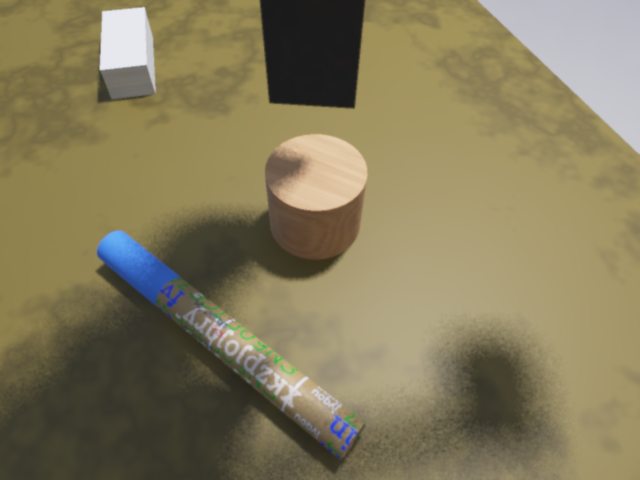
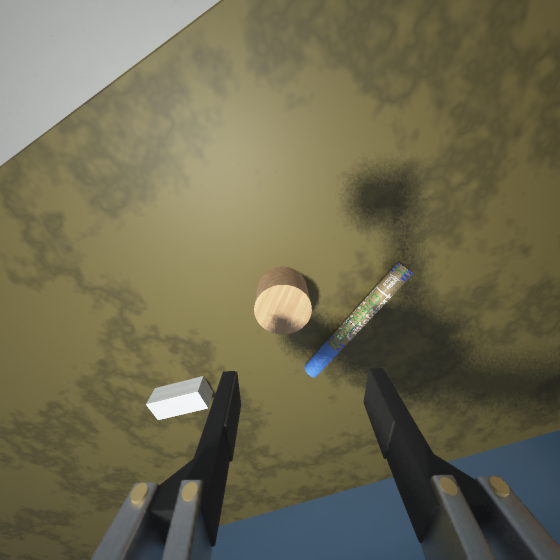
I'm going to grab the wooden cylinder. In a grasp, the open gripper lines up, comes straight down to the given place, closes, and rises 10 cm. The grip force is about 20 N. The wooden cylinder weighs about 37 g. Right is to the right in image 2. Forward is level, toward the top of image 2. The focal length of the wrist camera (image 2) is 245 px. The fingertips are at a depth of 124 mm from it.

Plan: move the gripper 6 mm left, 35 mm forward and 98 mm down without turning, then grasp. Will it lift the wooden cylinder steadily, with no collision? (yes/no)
no

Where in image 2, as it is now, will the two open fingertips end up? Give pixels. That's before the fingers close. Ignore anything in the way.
(246, 258) and (325, 256)
